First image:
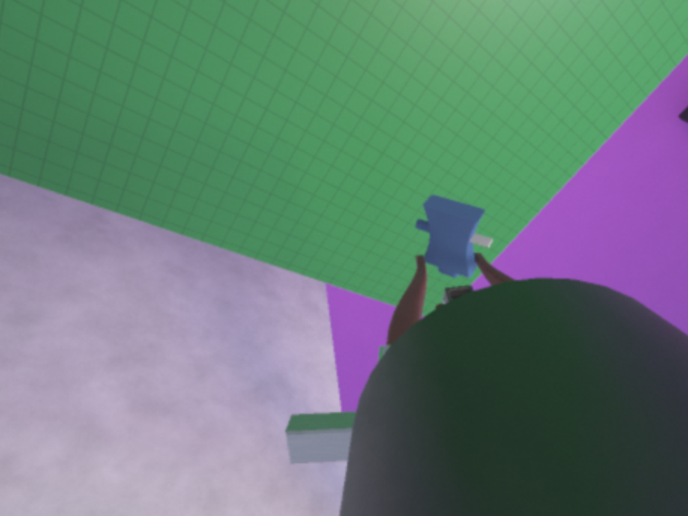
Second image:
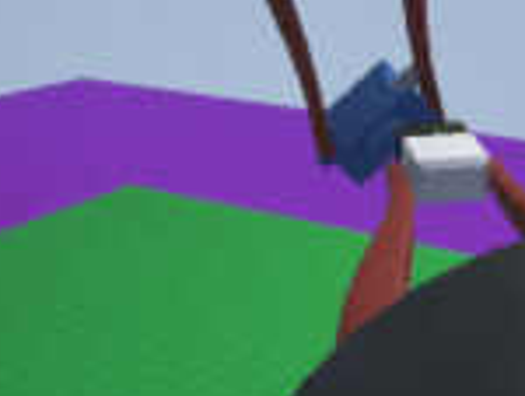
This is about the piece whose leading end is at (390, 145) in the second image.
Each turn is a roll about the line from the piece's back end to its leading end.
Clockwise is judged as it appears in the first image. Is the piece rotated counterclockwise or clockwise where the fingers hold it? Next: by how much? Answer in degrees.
31° clockwise

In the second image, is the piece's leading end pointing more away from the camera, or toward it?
Toward
